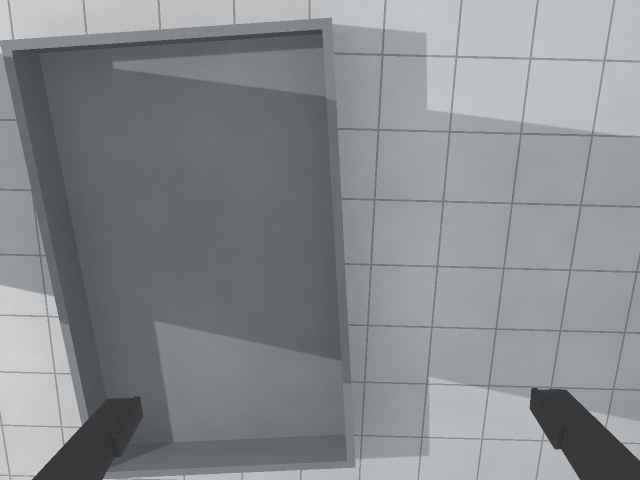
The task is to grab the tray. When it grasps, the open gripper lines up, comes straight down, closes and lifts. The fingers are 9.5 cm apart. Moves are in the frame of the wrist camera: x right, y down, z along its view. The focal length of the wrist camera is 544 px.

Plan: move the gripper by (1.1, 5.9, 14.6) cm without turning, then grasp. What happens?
It's held firmly, and lifts cleanly.

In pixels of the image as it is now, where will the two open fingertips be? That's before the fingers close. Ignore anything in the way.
(256, 434) and (441, 431)

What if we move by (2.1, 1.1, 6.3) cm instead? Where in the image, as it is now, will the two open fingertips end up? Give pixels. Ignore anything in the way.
(255, 384) and (519, 378)

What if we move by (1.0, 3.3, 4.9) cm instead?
(219, 459) and (502, 454)
